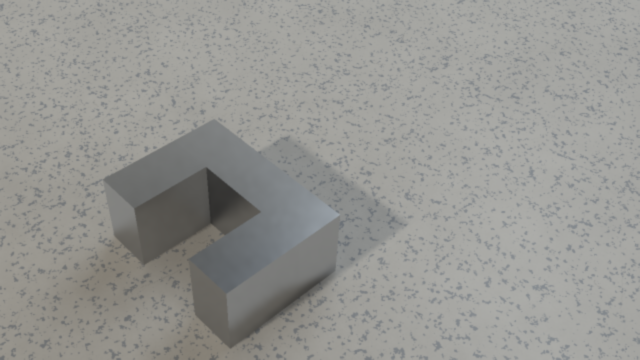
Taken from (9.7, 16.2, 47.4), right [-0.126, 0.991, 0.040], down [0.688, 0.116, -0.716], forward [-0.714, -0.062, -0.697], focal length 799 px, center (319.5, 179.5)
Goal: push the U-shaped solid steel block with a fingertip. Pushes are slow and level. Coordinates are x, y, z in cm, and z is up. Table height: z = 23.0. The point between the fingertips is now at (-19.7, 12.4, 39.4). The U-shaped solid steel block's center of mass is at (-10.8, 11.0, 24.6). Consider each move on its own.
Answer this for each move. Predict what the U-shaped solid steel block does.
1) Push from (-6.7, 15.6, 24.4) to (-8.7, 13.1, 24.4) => It slides along with almost no turn.
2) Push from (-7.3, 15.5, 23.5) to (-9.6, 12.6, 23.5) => It slides along with almost no turn.
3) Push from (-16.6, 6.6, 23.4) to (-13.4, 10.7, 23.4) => It slides, and turns clockwise by about 25° (seen from above).
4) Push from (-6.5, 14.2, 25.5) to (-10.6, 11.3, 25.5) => It slides along with almost no turn.
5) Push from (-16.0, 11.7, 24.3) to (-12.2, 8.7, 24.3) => It slides, and turns counterclockwise by about 35° (seen from above).
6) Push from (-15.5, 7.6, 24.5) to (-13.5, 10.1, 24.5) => It slides, and turns clockwise by about 15° (seen from above).
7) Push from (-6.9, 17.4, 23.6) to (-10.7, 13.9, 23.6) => It slides, and turns counterclockwise by about 20° (seen from above).
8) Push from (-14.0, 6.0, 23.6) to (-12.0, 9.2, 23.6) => It slides along with almost no turn.
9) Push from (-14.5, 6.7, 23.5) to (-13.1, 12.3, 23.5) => It slides, and turns clockwise by about 40° (seen from above).
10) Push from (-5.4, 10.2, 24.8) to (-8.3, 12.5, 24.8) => It slides, and turns counterclockwise by about 25° (seen from above).
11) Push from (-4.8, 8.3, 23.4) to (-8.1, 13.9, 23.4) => It slides, and turns counterclockwise by about 40° (seen from above).
